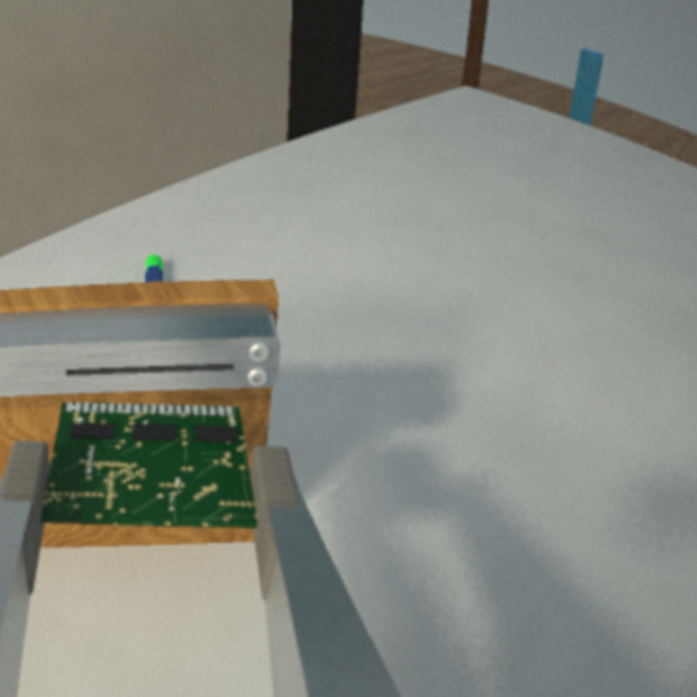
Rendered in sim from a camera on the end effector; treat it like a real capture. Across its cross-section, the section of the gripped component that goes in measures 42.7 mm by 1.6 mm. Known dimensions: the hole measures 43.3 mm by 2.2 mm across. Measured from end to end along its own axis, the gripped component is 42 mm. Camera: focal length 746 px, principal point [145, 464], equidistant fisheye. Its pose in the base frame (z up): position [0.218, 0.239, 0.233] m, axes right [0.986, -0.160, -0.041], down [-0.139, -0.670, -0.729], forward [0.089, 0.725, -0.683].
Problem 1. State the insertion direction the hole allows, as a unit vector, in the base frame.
[0.16, 0.99, 0.00]
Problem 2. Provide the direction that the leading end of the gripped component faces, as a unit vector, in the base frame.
[0.17, 0.98, -0.10]
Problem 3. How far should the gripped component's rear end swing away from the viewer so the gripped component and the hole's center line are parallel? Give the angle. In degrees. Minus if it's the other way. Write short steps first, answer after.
If it were straight, the gripped component would be seen about 39° from end-on
It's seen about 33° from end-on
Its rear end leans 39 - 33 = 6° toward the viewer, so its leading end points away from the viewer
=> 6
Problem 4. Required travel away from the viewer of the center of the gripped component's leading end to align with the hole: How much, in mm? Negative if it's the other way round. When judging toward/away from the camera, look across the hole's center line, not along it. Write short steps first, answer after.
Leading end at [150, 406], hole at [150, 369]
Gap along the axis ≈ 15.0 mm
Pushed straight in, it lands at [150, 369]
Its miss has a component of 0.3 px away from the viewer
Scale that way ≈ 3.16 px/mm
Offset = 0.3 / 3.16 = 0.1 mm
=> -0.1
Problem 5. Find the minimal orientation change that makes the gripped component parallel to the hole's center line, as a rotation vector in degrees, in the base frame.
[5, -1, 1]
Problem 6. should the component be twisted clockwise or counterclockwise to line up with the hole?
counterclockwise
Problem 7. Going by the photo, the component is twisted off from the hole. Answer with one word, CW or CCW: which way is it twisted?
CW
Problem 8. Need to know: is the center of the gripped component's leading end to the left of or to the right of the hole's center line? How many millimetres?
0.0 mm
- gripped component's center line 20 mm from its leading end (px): [150, 456]
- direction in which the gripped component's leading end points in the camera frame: [0.01, -0.61, 0.79]
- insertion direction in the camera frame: [0.00, -0.68, 0.73]
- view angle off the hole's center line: 36°
